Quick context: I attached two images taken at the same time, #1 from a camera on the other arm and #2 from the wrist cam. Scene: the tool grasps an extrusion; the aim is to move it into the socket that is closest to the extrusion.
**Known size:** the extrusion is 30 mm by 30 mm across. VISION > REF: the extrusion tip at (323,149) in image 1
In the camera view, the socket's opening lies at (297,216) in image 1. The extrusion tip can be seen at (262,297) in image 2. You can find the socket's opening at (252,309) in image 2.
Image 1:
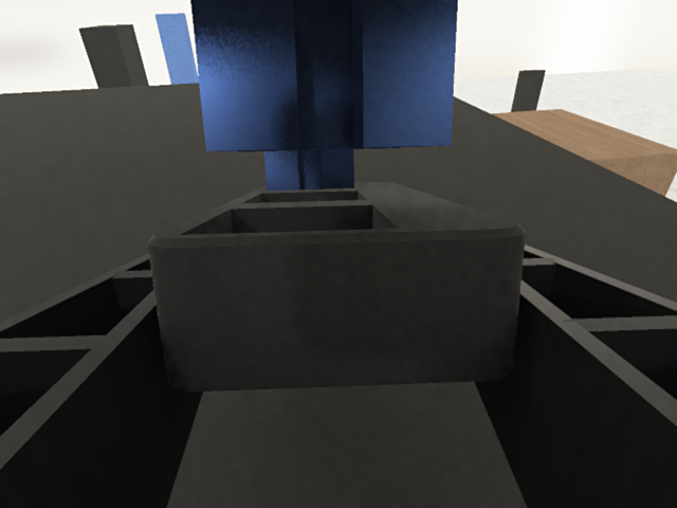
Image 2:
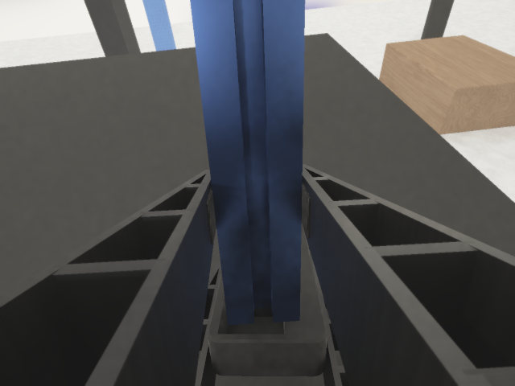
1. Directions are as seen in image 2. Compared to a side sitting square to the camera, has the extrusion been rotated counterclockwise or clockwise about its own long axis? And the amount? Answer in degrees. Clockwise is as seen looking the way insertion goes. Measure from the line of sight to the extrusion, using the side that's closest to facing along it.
Counterclockwise, 1°

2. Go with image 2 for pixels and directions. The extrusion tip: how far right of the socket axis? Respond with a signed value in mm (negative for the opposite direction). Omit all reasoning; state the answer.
4.7

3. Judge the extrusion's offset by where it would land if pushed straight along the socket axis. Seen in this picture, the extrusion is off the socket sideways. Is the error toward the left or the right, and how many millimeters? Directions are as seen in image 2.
Toward the right, 4.7 mm

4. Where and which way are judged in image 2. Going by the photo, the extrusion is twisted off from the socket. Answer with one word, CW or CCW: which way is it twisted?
CCW

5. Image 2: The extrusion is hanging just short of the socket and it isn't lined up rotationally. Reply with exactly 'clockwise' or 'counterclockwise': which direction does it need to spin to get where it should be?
clockwise

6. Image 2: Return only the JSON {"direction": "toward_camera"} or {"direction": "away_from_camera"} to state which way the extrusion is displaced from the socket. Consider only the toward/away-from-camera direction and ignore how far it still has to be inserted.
{"direction": "toward_camera"}

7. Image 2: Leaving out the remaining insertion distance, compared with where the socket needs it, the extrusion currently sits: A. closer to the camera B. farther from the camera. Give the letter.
A
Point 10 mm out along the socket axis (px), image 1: (294,158)
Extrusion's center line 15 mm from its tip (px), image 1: (320,44)
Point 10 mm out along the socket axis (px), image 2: (251,292)
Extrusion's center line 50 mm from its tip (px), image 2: (257,198)
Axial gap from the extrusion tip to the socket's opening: 11.2 mm
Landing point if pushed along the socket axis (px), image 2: (263,315)
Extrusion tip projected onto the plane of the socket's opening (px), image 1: (325,219)

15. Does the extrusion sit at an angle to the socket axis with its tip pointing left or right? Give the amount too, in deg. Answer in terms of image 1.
0°

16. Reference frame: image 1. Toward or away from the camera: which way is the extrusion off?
Toward the camera

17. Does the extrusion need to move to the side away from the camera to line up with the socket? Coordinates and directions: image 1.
Yes
